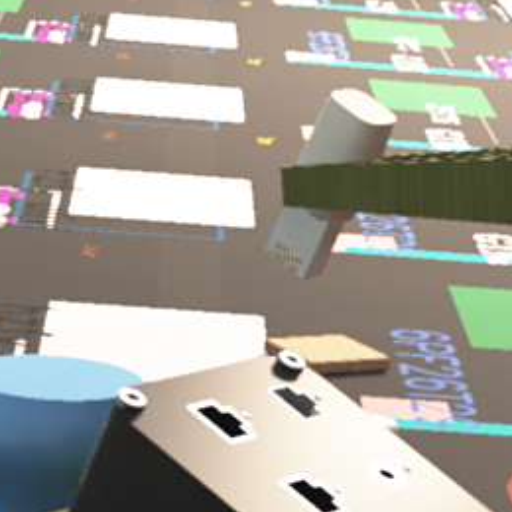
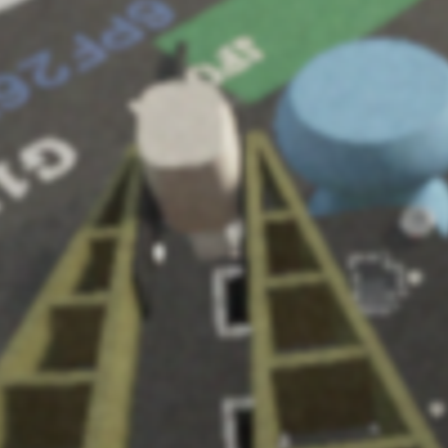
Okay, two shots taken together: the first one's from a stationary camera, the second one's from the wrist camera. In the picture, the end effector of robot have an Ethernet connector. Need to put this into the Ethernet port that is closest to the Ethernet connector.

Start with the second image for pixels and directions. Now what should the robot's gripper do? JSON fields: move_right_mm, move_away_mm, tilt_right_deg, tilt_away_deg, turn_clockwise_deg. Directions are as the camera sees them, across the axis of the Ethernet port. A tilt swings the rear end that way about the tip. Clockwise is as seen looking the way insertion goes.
{"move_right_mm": -0.1, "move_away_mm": -0.2, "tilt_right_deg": 0, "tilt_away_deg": 0, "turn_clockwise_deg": 0}
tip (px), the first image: [292, 263]
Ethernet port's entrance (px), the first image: [221, 421]
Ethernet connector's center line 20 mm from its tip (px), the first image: [327, 185]
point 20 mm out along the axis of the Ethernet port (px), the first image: [254, 348]
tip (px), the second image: [215, 226]
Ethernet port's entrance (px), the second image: [239, 300]
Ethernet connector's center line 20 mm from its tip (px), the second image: [199, 179]
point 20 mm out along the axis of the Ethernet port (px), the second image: [228, 269]
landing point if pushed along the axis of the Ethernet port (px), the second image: [239, 299]
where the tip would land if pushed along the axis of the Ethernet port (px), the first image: [221, 421]
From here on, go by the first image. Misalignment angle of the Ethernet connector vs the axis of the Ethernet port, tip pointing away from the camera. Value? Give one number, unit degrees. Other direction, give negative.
0
